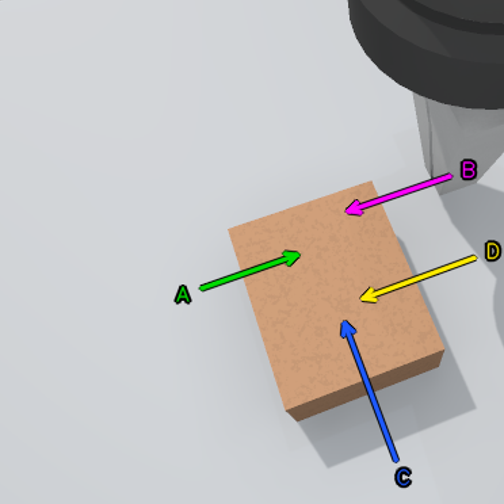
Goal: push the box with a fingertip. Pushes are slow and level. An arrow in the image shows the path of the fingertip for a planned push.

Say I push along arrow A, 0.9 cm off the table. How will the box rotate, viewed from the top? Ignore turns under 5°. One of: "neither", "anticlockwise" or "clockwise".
clockwise

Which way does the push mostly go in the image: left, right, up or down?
right
